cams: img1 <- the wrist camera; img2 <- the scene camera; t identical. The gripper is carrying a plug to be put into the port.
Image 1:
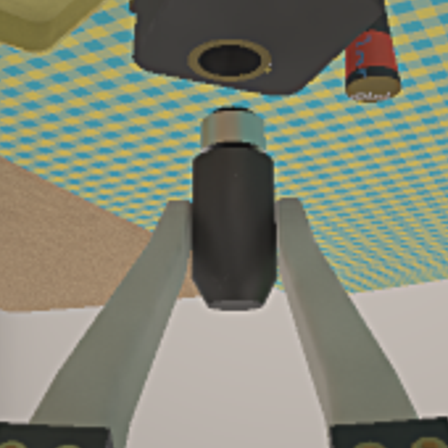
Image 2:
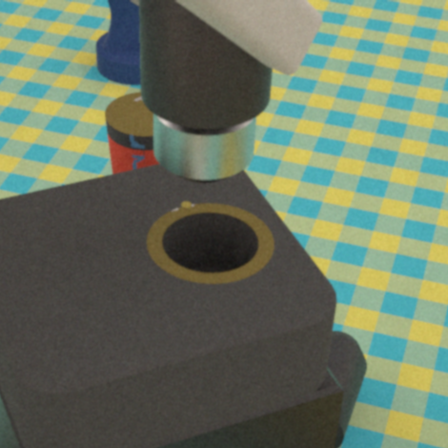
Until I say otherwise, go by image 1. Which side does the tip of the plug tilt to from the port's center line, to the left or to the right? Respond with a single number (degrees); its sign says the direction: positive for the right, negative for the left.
0.0
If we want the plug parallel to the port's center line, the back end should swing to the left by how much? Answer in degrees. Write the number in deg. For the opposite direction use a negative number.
0.0
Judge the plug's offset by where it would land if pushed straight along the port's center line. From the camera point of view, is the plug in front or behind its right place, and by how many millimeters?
In front, 1.7 mm
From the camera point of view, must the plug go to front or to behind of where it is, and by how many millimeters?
To behind, 1.7 mm
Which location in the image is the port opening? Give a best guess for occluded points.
(229, 61)
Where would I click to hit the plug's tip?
(232, 116)
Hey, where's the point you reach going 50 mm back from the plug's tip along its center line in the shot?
(235, 296)
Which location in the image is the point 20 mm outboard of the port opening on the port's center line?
(229, 124)
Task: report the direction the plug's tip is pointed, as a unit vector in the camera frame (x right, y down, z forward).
[-0.05, -0.88, 0.48]
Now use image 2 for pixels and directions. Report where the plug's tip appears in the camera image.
(203, 162)
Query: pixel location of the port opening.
(210, 241)
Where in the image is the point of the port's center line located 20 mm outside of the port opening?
(213, 153)
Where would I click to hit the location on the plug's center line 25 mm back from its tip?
(207, 32)
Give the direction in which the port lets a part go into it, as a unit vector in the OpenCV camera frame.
[-0.02, 0.72, 0.70]
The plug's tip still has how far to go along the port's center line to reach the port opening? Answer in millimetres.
18.3 mm
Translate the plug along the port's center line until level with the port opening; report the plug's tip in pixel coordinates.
(201, 243)
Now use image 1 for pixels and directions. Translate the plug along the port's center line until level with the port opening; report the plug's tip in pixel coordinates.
(232, 58)
